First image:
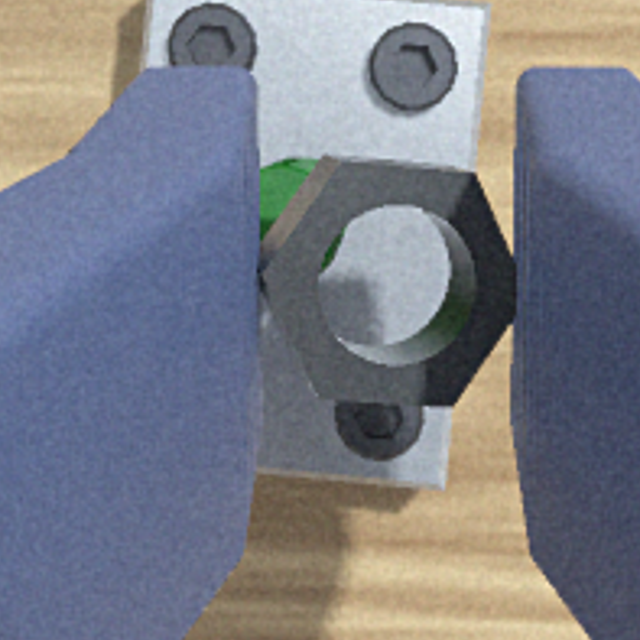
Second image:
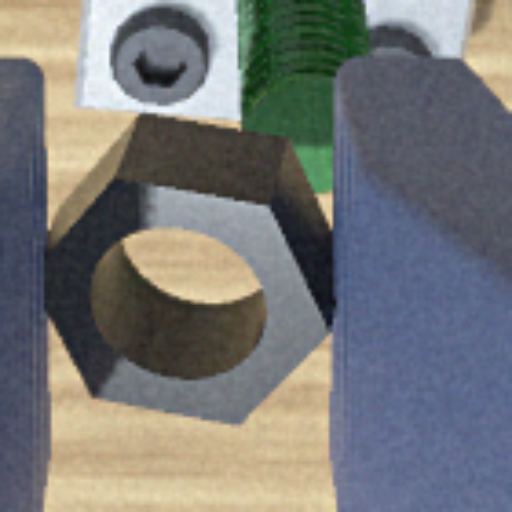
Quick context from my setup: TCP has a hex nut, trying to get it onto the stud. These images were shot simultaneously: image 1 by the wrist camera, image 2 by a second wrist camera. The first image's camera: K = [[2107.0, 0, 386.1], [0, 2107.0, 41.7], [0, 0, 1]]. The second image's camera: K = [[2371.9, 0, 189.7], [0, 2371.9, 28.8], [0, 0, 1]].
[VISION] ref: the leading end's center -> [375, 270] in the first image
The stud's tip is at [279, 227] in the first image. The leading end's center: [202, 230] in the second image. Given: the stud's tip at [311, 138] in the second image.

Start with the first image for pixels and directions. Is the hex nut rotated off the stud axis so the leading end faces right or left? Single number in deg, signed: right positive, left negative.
-10
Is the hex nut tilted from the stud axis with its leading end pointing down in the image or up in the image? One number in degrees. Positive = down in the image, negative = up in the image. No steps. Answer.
-3
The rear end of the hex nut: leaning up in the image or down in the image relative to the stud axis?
Down
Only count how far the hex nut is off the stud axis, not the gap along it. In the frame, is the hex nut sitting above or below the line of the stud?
Below
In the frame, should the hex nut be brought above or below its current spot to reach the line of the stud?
Above
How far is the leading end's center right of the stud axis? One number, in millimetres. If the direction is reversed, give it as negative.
+6
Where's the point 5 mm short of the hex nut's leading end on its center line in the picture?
[391, 281]
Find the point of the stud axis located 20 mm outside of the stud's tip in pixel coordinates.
[260, 246]
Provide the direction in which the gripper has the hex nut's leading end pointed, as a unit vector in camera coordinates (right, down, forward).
[-0.18, -0.01, 0.98]
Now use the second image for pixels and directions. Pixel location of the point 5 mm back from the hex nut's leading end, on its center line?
[184, 284]
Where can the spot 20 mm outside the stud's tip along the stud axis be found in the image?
[330, 363]
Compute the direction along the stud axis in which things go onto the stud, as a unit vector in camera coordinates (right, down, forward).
[0.00, -0.50, 0.87]
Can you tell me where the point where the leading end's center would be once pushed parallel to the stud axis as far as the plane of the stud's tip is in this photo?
[201, 109]
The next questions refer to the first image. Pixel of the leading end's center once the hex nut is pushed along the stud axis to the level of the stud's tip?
[376, 257]
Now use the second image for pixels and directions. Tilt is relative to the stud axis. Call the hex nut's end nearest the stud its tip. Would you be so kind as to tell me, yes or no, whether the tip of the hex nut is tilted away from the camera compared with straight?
Yes
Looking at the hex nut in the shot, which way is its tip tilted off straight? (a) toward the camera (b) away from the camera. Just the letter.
b
